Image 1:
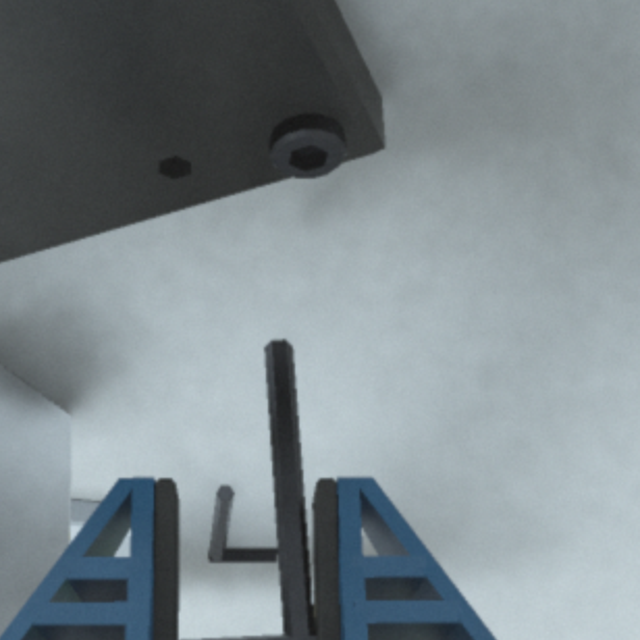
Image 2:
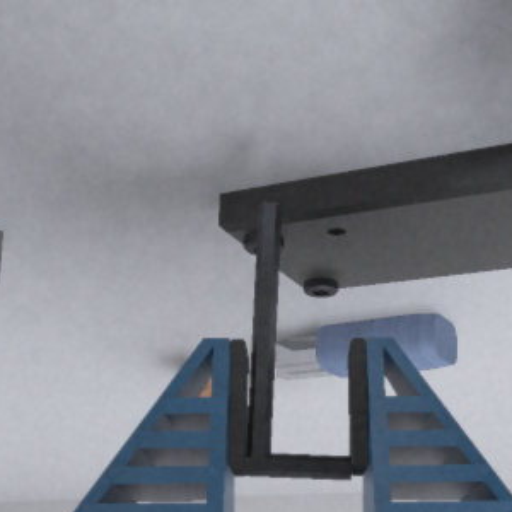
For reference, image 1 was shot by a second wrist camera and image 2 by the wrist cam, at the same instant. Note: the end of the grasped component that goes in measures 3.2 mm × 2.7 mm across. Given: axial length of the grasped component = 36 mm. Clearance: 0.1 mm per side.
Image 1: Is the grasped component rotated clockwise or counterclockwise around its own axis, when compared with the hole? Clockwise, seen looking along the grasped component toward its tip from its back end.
clockwise
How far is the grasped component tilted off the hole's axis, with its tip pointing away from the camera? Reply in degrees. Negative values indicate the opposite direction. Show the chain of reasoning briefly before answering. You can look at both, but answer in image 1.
Tip at [278, 345]
30 mm back along its center line: [297, 607]
If it were straight, that would be at [289, 613]
The difference has a component of 5.7 px toward the camera
At about 2.69 px/mm, that's 5.7 / 2.69 = 2.1 mm
Its back end leans asin(2.1 / 30) = 4° that way, so its tip points away from the camera
So: +4
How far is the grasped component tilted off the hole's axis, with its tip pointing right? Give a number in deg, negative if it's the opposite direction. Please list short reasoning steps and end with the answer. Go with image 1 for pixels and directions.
Tip at [278, 345]
30 mm back along its center line: [297, 607]
If it were straight, that would be at [289, 613]
The difference has a component of 7.4 px right
At about 10.06 px/mm, that's 7.4 / 10.06 = 0.7 mm
Its back end leans asin(0.7 / 30) = 1° that way, so its tip points left
So: -1
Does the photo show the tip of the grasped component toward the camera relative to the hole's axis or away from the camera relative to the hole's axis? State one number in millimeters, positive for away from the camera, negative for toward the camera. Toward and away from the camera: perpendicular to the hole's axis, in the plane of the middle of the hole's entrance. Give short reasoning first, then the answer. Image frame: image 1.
Image 1: tip at [278, 345], hole at [175, 167]
Image 2: tip at [270, 205], hole at [336, 231]
Let g be the gap along the axis, d the offset away from image 1's camera, and s the offset to the right in image 1
s ≈ 9.7 mm
In image 1 it looks 17.9 mm out along the axis: 0.8 g + 0.6 d - 0.03 s = 17.9
In image 2 it looks -3.4 mm out along the axis: 0.93 g - 0.37 d - 0.01 s = -3.4
Solving: g = 5.6 mm, d = 22.9 mm
So: +22.9
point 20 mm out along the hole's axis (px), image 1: [177, 368]
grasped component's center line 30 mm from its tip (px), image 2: [259, 431]
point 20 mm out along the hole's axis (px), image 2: [335, 353]
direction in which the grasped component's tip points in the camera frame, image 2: [0.04, -0.99, 0.10]
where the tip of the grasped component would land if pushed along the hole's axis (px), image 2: [271, 165]
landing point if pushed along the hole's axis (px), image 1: [276, 299]
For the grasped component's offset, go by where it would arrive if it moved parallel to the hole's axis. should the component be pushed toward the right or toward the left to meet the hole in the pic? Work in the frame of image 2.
toward the right
